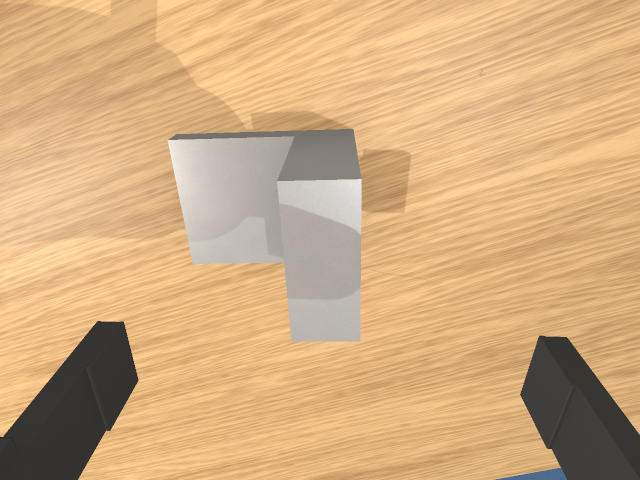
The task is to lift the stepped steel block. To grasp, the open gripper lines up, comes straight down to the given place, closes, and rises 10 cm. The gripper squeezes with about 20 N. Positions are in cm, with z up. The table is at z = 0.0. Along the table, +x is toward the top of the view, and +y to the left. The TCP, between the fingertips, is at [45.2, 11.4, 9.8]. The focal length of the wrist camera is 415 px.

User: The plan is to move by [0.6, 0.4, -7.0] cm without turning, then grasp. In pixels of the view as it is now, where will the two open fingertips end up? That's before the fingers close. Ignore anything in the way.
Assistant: [196, 217] and [446, 223]

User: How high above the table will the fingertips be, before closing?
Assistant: 2.8 cm

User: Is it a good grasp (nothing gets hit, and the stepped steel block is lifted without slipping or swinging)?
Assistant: Yes.

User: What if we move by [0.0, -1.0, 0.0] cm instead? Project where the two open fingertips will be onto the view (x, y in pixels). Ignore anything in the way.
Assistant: [172, 352] and [571, 367]

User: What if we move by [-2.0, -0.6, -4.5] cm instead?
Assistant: [213, 308] and [482, 317]

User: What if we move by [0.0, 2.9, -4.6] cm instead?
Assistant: [108, 258] and [388, 266]

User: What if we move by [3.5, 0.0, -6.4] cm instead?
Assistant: [191, 146] and [476, 152]
